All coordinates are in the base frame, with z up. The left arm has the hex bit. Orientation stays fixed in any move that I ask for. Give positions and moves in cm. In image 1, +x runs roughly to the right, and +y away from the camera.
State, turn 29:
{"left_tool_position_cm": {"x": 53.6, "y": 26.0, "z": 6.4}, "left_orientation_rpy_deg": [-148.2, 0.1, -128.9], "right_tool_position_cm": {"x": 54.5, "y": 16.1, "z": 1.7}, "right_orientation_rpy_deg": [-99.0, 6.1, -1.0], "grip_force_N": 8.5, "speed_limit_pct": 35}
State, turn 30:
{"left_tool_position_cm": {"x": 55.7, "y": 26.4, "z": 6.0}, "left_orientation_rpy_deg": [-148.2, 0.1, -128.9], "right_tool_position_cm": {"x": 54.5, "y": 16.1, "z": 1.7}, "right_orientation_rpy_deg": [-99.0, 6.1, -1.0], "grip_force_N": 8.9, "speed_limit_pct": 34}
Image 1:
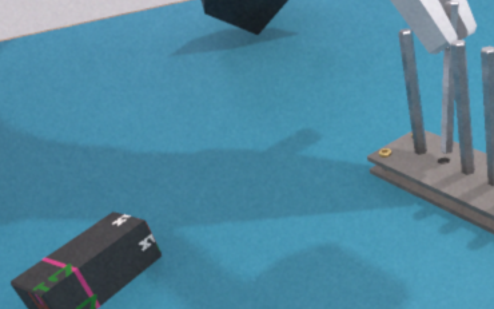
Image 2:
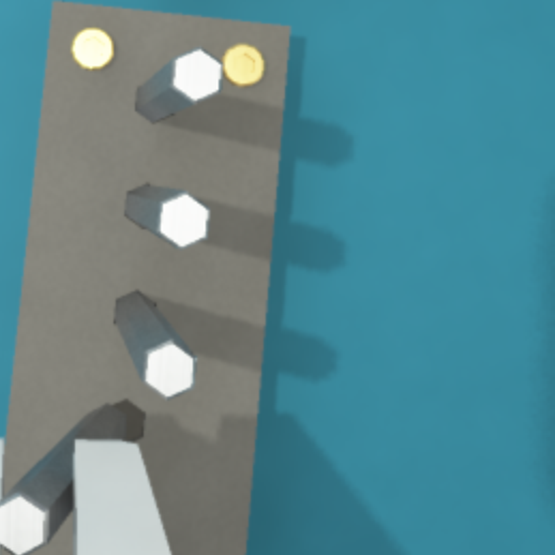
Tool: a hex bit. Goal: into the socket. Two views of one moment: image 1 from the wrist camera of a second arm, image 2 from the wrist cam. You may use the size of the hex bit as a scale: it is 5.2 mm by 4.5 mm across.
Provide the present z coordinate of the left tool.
6.0 cm
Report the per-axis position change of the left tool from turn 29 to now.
{"x": 2.1, "y": 0.4, "z": -0.4}
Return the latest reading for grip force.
8.9 N
